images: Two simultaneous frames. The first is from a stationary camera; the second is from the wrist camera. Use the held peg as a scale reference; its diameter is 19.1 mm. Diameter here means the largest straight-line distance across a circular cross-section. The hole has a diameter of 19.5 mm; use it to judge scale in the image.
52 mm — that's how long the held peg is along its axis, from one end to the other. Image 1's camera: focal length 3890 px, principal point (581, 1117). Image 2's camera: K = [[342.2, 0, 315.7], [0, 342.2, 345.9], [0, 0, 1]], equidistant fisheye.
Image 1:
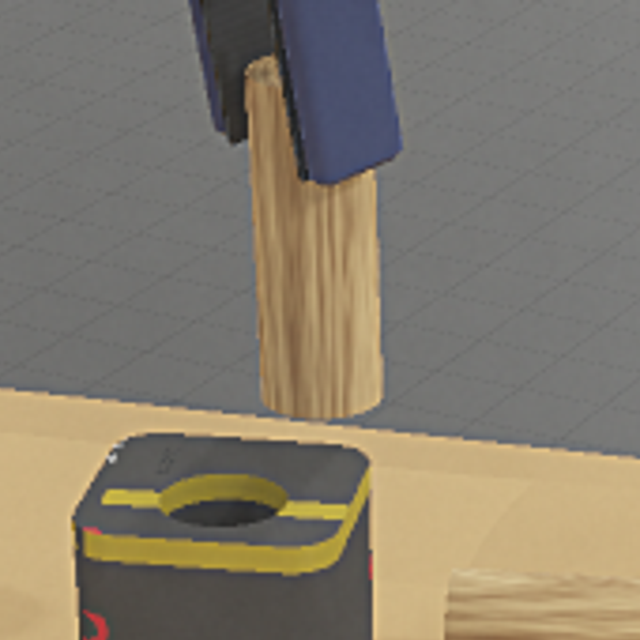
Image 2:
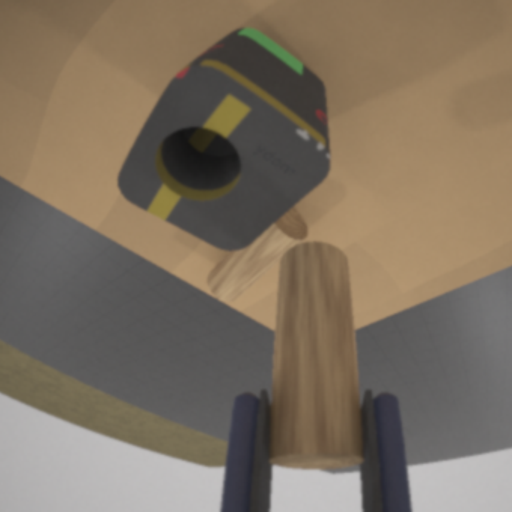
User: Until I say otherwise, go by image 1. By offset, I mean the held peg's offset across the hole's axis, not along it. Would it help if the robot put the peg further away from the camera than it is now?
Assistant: No
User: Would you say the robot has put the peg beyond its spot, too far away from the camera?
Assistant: Yes
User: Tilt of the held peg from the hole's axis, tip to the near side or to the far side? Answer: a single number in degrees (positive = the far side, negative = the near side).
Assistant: 0
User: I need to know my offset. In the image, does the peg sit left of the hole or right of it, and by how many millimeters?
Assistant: Right of it, 16 mm
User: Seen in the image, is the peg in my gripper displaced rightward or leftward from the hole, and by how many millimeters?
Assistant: Rightward, 16 mm
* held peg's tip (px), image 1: (322, 396)
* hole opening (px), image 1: (223, 500)
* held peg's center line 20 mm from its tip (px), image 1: (317, 275)
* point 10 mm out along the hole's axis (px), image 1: (220, 437)
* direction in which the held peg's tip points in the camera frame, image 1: [0.00, 0.84, 0.54]
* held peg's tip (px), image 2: (314, 266)
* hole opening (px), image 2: (197, 166)
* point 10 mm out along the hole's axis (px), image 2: (184, 192)
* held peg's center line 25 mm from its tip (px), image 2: (315, 345)
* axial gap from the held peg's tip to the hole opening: 0 mm
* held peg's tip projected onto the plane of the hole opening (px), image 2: (314, 265)
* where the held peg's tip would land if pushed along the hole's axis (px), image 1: (322, 397)
